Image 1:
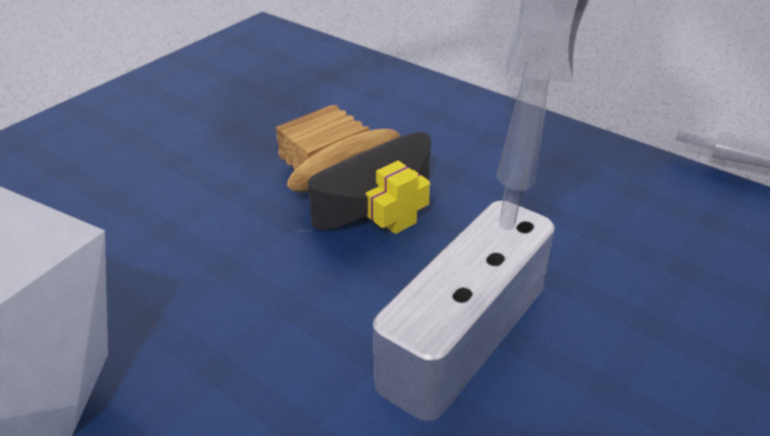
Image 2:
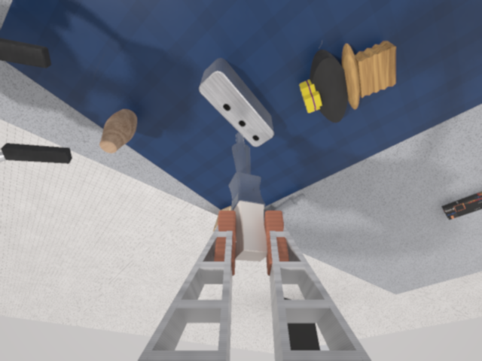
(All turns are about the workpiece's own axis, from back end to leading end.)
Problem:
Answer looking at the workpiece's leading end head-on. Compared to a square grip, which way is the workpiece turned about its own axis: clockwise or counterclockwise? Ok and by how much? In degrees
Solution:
23 degrees counterclockwise
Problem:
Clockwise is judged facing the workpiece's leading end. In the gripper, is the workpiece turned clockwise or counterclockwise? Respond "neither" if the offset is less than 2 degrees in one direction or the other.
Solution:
counterclockwise
